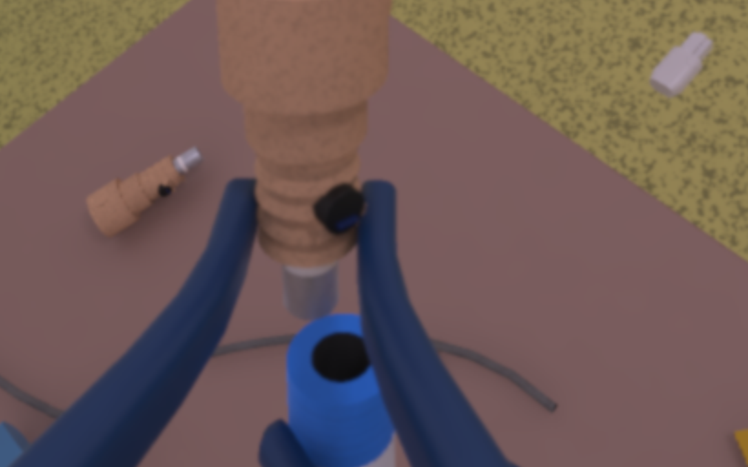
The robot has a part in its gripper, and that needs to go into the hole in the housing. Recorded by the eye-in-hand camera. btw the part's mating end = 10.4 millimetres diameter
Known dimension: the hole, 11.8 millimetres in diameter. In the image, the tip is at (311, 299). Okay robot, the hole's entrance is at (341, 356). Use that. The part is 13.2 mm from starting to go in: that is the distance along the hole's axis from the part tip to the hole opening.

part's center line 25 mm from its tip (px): (308, 186)
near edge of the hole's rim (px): (342, 382)
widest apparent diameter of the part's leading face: 53 px
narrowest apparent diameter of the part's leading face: 40 px
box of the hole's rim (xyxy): [310, 331, 372, 382]
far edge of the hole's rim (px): (340, 331)
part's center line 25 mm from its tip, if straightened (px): (308, 186)
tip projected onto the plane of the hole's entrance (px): (312, 354)
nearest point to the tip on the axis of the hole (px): (341, 301)
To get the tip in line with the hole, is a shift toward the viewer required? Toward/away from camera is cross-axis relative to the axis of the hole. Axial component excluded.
yes
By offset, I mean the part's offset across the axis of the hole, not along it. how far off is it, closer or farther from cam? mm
farther, 1 mm
